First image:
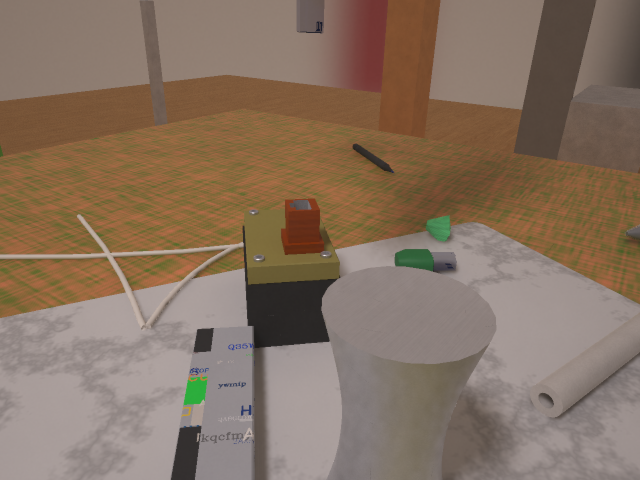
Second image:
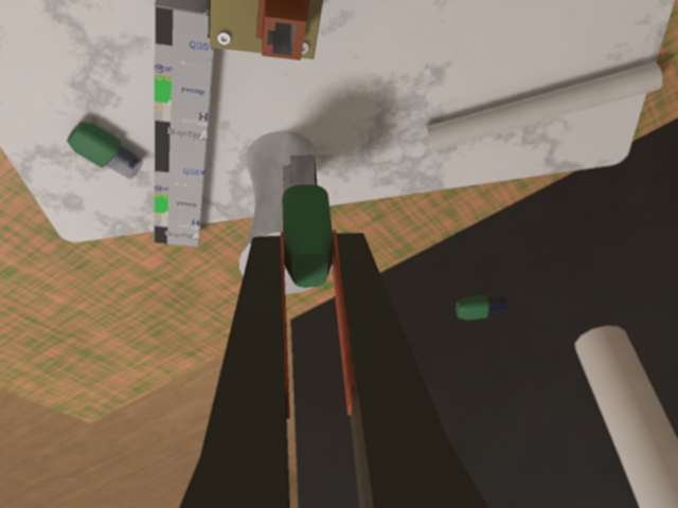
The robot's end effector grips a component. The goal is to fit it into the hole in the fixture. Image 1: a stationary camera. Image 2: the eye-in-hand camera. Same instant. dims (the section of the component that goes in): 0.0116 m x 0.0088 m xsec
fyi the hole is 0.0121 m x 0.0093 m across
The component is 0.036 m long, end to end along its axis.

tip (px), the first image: [311, 32]
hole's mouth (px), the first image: [302, 204]
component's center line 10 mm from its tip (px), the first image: [311, 4]
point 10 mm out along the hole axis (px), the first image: [302, 184]
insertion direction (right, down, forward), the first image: [-0.02, 0.90, 0.43]
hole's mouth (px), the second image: [283, 39]
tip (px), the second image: [302, 171]
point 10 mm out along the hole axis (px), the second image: [284, 53]
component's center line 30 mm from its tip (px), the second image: [308, 251]
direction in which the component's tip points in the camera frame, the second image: [-0.09, -0.74, 0.66]
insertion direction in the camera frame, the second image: [-0.09, -0.74, 0.67]
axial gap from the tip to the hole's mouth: 74 mm
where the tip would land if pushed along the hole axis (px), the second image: [293, 38]
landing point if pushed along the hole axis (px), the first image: [308, 203]
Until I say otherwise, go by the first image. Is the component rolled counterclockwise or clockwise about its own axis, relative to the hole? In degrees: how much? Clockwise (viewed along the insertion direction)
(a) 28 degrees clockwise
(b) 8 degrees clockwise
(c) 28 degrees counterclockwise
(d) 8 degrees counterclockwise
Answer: d
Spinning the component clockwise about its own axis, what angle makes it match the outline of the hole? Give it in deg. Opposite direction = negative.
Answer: 8
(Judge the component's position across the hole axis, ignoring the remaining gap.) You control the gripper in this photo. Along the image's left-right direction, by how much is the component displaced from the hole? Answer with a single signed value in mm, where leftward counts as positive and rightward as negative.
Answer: -3 mm
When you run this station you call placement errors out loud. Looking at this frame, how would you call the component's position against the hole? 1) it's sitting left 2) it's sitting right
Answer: 2
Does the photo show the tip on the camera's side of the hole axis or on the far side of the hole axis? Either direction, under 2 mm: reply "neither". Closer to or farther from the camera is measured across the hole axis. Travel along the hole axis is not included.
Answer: neither
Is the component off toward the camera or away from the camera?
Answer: away from the camera
